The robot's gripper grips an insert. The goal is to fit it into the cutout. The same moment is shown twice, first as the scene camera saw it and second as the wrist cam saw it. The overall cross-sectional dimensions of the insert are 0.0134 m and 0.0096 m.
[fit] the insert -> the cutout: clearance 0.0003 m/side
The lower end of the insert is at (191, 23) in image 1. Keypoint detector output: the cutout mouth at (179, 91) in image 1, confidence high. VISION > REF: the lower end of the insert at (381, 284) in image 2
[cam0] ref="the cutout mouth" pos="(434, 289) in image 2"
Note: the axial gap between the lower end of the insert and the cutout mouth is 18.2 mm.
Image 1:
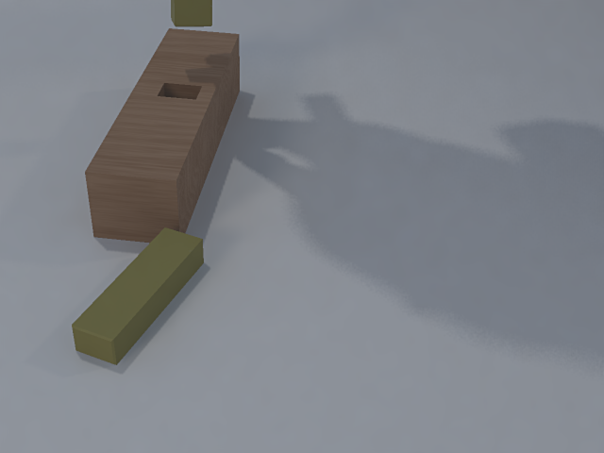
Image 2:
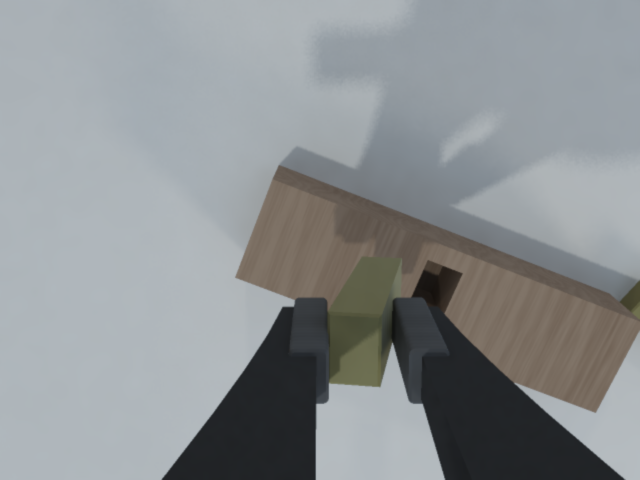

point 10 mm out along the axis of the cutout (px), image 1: (178, 65)
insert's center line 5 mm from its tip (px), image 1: (191, 9)
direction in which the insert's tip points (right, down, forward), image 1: [-0.05, 0.89, 0.45]
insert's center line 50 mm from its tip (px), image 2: (354, 349)
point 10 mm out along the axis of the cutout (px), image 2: (440, 302)
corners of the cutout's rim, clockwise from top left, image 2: (427, 259), (462, 273), (441, 319), (407, 306)
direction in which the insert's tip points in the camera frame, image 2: [0.18, -0.17, 0.97]
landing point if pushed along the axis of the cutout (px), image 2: (376, 263)
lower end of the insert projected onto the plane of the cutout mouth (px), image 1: (193, 69)
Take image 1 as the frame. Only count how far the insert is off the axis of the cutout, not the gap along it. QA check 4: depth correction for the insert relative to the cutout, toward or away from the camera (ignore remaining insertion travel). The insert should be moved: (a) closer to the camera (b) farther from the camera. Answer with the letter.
a
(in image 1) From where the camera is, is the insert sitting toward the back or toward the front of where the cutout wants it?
back
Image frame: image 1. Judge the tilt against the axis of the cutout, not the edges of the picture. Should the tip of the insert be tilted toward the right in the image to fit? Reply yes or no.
yes
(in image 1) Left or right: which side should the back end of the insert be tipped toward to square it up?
Left
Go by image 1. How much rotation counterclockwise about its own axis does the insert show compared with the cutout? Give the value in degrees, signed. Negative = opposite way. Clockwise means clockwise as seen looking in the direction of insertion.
21
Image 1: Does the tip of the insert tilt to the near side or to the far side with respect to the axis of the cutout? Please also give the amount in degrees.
near side, 10 degrees
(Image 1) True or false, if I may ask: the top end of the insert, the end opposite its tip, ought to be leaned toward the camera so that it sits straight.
True
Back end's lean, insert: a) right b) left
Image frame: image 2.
b
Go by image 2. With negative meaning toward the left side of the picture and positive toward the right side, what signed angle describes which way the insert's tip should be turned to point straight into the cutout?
-8°
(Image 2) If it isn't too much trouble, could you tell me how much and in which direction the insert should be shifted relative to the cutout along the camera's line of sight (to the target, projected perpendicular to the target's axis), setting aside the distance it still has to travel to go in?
12.1 mm away from the camera
